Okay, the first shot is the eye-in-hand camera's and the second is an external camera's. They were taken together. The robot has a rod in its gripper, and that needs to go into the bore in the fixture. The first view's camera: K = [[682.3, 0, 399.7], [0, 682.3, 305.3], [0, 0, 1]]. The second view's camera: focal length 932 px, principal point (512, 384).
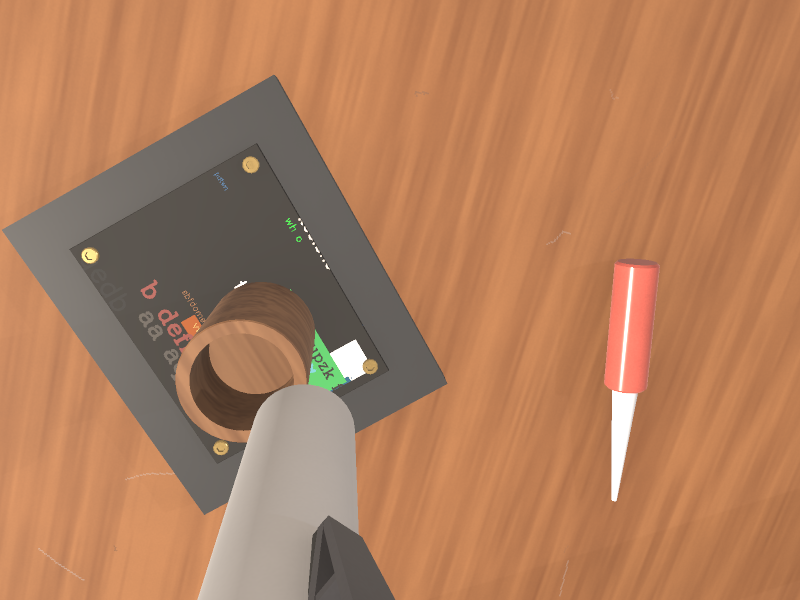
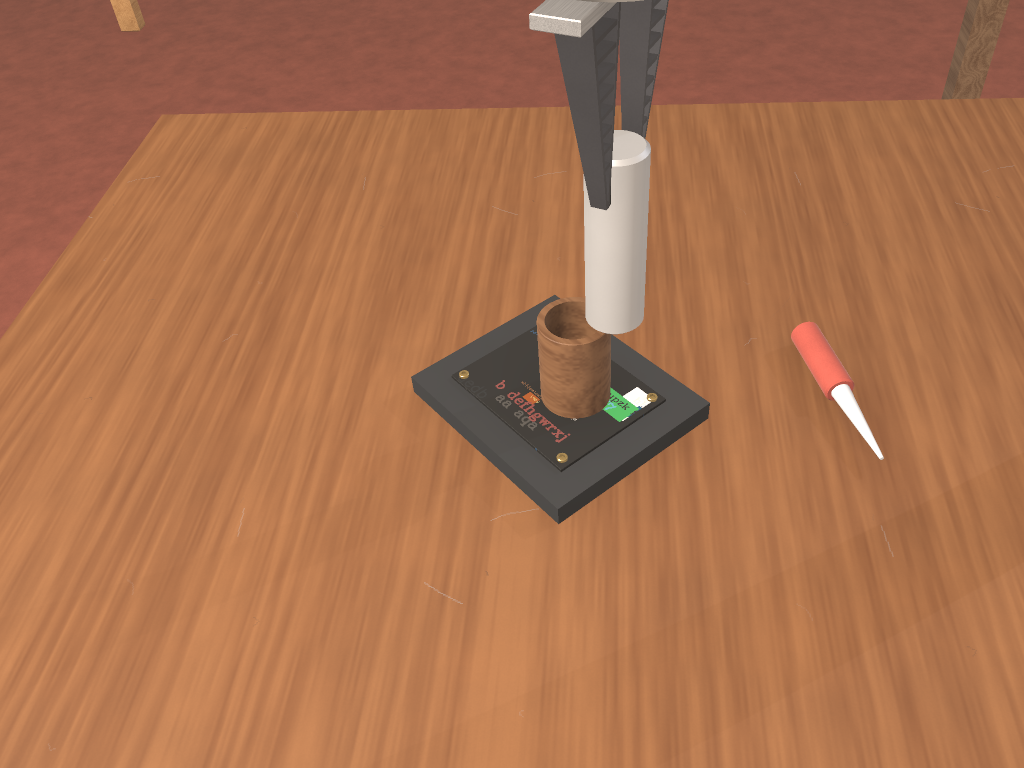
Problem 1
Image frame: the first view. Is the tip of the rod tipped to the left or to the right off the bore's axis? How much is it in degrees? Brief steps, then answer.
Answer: Tip at (304, 429)
50 mm back along its center line: (292, 520)
If it were straight, that would be at (292, 520)
The difference has a component of 0.0 px to the left
At about 4.42 px/mm, that's 0.0 / 4.42 = 0.0 mm
Its tail end leans asin(0.0 / 50) = 0° that way
Final answer: 0 degrees

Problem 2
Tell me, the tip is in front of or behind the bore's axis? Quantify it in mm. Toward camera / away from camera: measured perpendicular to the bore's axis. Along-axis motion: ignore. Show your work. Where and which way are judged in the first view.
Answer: The first view: tip at (304, 429), bore at (242, 382)
The second view: tip at (614, 317), bore at (573, 319)
Let g be the gap along the axis, d the offset away from the first view's camera, and s the offset to the right in the first view
s ≈ 21.4 mm
In the first view it looks 6.2 mm out along the axis: 0.37 g + 0.92 d - 0.13 s = 6.2
In the second view it looks 0.4 mm out along the axis: 0.76 g - 0.64 d - 0.04 s = 0.4
Solving: g = 7.4 mm, d = 6.8 mm
Final answer: 6.8 mm behind
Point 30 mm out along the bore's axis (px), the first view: (225, 423)
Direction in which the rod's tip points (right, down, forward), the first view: [-0.08, -0.24, 0.97]
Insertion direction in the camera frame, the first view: [-0.08, -0.24, 0.97]
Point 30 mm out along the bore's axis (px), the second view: (572, 274)
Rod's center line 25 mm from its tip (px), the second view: (615, 279)
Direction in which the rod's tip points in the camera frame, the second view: [0.07, 0.72, 0.69]
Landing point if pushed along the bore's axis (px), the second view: (614, 328)
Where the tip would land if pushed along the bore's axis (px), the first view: (305, 419)

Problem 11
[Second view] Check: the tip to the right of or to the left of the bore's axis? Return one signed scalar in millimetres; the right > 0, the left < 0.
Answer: 21.1
